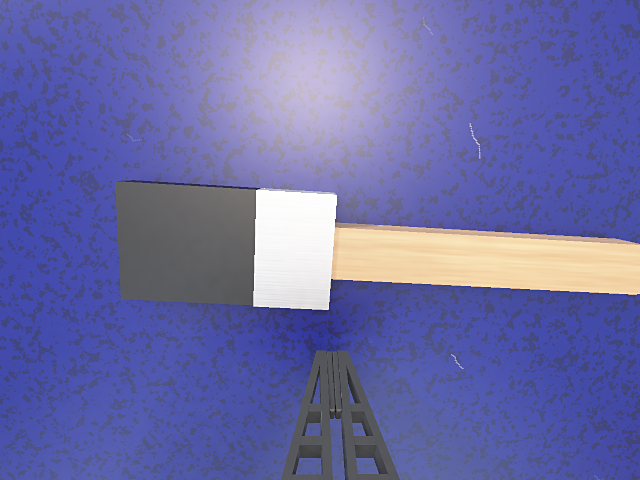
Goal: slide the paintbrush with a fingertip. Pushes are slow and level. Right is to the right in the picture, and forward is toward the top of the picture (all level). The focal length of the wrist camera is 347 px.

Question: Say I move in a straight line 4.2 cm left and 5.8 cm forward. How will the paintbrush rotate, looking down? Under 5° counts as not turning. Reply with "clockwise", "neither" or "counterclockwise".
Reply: clockwise

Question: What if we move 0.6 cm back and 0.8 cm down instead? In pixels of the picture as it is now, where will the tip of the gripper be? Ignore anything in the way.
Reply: (330, 357)

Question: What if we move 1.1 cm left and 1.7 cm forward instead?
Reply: (301, 313)

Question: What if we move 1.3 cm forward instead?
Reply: (331, 321)

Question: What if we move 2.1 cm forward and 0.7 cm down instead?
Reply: (330, 294)
